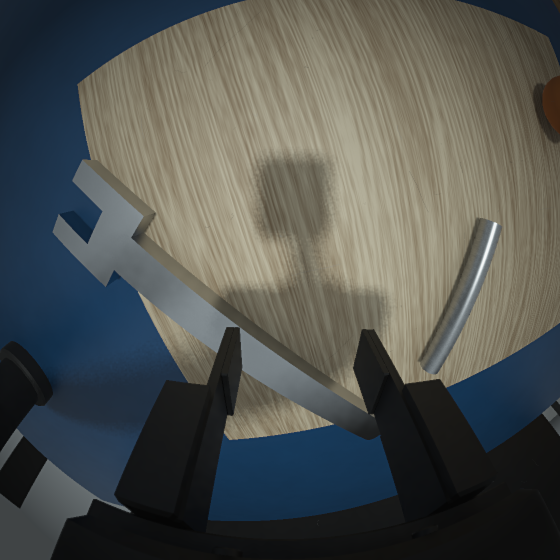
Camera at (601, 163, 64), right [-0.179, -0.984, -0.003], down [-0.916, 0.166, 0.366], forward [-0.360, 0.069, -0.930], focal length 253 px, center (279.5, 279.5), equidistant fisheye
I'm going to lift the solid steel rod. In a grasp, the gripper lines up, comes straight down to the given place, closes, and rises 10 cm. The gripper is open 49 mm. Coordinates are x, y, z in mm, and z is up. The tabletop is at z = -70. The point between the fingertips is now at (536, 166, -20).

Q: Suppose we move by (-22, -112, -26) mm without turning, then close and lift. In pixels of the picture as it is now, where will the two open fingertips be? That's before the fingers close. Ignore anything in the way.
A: (446, 313) and (496, 311)

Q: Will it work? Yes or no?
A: No

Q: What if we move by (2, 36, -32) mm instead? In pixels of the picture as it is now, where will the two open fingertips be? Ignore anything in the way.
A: (187, 318) and (275, 322)

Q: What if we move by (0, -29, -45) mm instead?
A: (302, 292) and (383, 293)

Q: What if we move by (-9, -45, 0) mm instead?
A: (350, 348) and (443, 342)

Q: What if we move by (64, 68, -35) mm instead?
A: (111, 222) and (188, 218)

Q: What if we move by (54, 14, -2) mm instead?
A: (171, 227) and (306, 228)

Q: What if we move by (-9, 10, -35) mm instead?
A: (236, 326) and (324, 328)

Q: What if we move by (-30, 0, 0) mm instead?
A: (257, 395) and (357, 394)
